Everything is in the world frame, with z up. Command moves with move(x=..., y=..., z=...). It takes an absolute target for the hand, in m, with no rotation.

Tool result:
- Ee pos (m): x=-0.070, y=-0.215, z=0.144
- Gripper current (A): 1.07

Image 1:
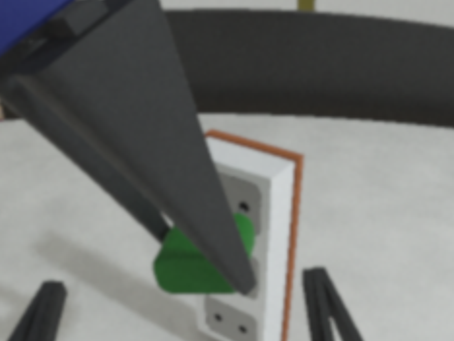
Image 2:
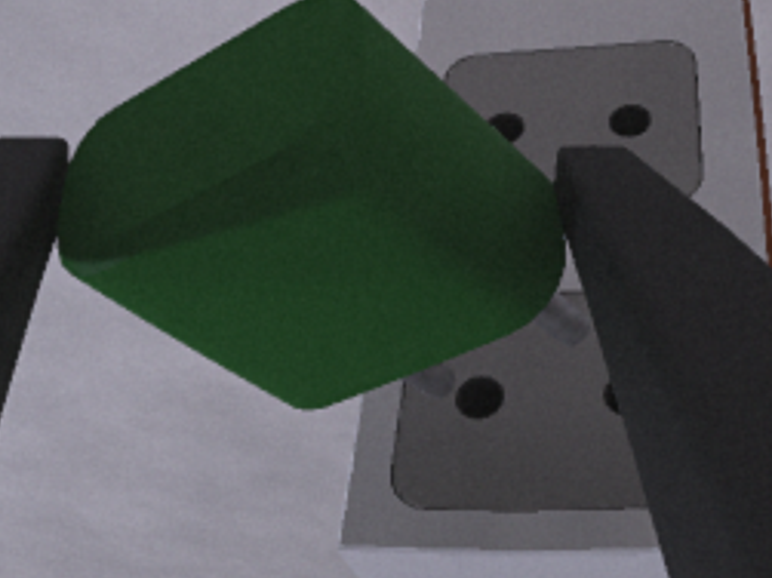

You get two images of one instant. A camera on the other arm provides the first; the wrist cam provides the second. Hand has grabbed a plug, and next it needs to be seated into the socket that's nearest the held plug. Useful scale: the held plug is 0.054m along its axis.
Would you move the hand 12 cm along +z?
move(x=-0.070, y=-0.215, z=0.264)
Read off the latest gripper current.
1.07 A
